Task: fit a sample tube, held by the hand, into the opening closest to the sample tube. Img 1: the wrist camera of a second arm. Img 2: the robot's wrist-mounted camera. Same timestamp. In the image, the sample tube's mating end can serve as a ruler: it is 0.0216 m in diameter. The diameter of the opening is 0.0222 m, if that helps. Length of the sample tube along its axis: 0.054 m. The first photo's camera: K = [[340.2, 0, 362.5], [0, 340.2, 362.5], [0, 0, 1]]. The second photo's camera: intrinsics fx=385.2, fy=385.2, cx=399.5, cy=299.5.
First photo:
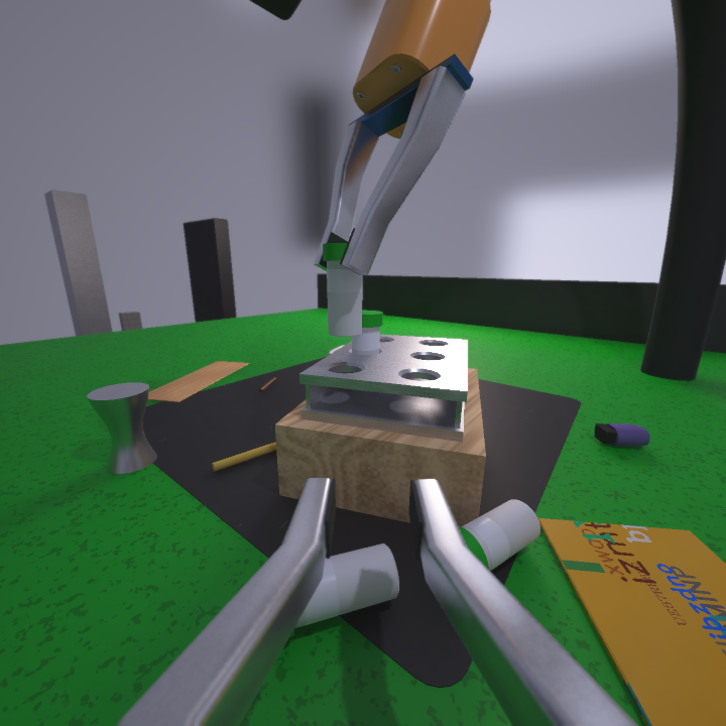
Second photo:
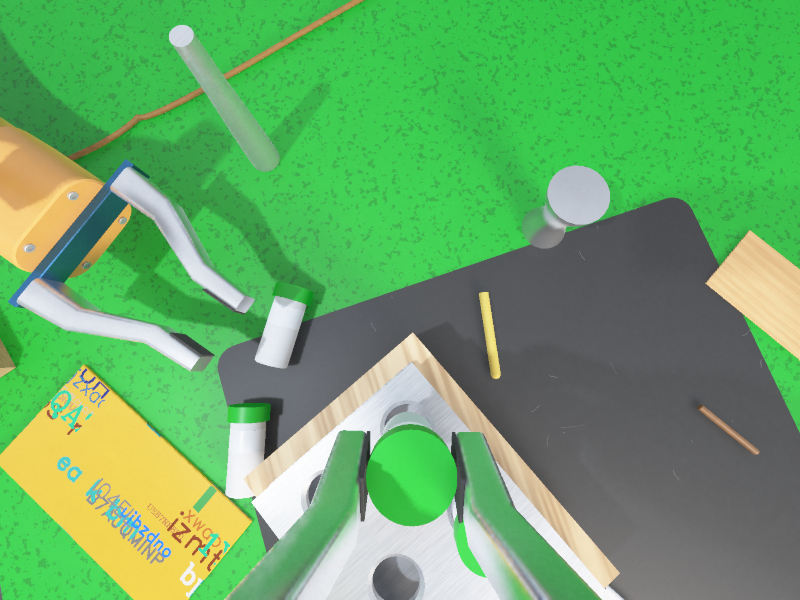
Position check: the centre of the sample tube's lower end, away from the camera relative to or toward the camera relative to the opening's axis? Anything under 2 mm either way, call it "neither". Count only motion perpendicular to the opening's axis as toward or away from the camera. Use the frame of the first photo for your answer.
neither
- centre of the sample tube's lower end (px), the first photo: [345, 334]
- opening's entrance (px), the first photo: [345, 367]
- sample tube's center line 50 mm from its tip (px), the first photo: [344, 252]
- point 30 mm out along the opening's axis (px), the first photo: [345, 321]
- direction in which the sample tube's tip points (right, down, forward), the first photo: [-0.01, 0.96, 0.26]
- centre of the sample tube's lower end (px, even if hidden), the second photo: [407, 437]
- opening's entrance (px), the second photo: [407, 428]
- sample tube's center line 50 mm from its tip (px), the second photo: [411, 472]
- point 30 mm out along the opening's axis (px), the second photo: [408, 441]
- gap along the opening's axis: 2.21 cm
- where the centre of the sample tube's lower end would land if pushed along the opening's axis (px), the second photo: [407, 428]
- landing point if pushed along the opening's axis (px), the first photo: [345, 367]
